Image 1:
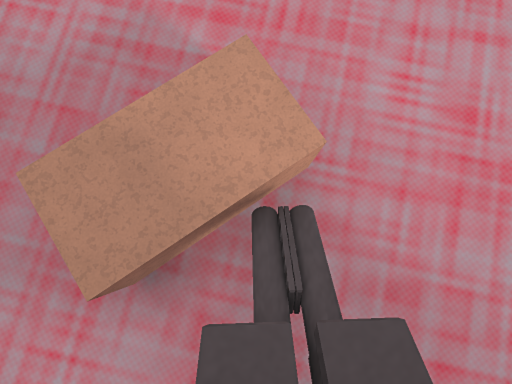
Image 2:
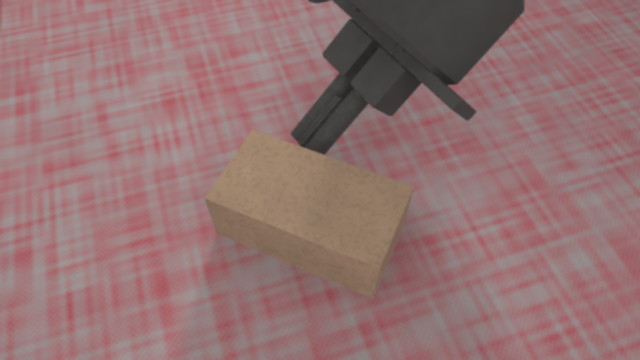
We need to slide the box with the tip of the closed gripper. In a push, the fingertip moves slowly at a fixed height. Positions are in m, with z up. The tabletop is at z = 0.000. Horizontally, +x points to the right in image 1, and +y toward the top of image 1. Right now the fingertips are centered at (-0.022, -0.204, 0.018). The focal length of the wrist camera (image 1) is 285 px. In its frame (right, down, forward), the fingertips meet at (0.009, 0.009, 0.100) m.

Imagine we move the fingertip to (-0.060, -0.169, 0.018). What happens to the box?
It slides, and turns counterclockwise by about 35° (seen from above).

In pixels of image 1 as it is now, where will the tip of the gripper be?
(178, 123)
